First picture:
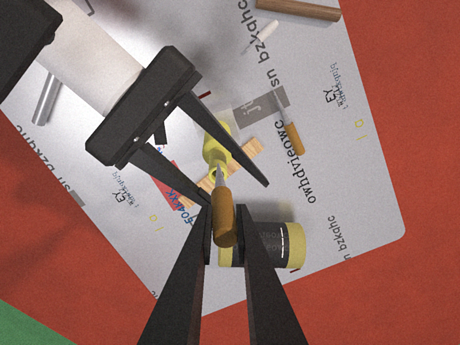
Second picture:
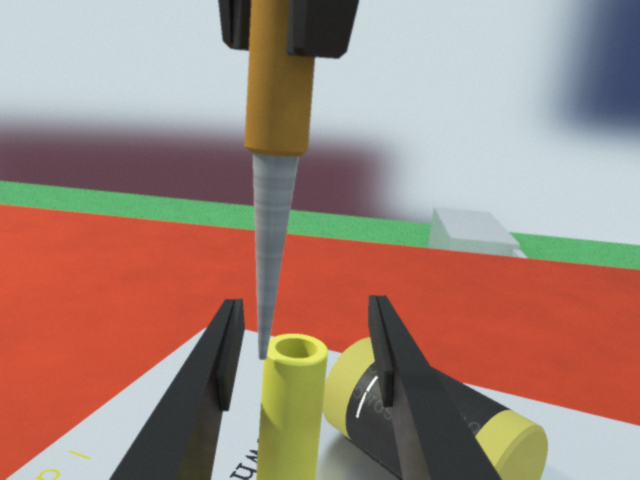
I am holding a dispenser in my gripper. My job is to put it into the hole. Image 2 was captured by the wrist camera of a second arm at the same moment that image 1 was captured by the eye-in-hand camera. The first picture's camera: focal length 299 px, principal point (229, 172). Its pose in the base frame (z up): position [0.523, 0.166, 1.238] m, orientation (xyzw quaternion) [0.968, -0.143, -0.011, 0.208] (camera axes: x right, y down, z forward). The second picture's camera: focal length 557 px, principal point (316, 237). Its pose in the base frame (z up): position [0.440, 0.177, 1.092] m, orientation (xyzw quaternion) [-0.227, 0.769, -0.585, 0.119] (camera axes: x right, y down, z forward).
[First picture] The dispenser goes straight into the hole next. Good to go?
Not yet. Swing the dispenser's tail end 2 deg to the left and 2 deg nearer to the camera, pivoting on its tip. Move the dispenser 0.0095 m further from the camera. Then push it straight in.
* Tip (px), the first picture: (218, 164)
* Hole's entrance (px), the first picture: (217, 175)
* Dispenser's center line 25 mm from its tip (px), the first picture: (219, 179)
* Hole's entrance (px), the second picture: (296, 347)
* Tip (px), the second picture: (262, 358)
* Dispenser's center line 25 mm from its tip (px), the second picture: (269, 247)
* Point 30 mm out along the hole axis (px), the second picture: (306, 221)
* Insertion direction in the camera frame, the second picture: [-0.08, 0.95, 0.29]
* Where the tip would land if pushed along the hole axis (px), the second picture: (262, 359)
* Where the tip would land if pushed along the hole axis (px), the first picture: (218, 164)

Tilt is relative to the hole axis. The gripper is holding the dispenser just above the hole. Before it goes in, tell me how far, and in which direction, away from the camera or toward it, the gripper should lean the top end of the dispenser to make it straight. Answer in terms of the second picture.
3 degrees, toward the camera

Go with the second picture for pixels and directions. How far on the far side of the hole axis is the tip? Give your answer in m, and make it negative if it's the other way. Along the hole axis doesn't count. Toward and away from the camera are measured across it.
-0.0061

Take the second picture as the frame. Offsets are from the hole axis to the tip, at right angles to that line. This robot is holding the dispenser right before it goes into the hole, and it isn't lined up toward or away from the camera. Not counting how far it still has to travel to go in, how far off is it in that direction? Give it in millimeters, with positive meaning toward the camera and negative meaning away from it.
+6.1 mm
